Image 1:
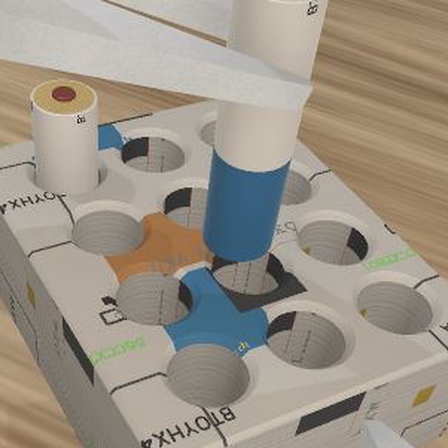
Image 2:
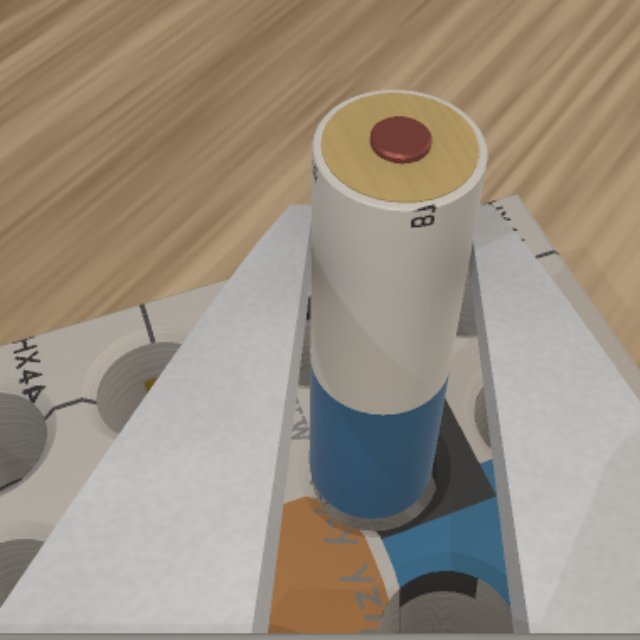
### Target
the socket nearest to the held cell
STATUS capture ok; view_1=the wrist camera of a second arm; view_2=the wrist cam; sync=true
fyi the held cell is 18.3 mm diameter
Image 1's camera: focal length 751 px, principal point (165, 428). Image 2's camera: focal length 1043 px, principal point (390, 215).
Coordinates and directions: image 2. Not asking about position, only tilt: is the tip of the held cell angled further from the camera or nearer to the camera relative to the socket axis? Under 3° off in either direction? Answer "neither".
neither
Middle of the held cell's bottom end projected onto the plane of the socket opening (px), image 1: (232, 262)
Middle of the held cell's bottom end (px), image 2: (370, 462)
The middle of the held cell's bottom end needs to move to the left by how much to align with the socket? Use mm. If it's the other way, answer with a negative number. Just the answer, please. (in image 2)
-1
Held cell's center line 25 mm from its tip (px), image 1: (251, 156)
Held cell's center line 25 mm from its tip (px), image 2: (379, 366)
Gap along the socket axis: 8 mm
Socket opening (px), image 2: (374, 465)
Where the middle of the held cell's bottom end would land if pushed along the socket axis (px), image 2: (371, 490)
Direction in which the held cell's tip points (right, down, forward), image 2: [-0.06, 0.68, 0.73]
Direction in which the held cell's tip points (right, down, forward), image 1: [-0.06, 0.55, 0.83]
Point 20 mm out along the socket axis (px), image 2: (373, 393)
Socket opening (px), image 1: (248, 263)
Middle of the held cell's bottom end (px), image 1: (237, 237)
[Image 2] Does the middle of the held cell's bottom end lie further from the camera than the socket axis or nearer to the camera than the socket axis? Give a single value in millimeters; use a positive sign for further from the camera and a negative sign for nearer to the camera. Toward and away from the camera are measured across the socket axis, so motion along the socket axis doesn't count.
-4
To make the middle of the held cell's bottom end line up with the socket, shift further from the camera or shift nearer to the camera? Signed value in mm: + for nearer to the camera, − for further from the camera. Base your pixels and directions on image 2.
-4
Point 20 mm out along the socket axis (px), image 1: (261, 201)
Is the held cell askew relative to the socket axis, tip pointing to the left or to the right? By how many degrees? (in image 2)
Left, 3°
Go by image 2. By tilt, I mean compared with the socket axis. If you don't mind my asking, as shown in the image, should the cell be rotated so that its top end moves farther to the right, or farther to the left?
Its top end should move 3° farther to the left.
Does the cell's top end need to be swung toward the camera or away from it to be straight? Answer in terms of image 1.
The top end needs to be swung away from the camera.
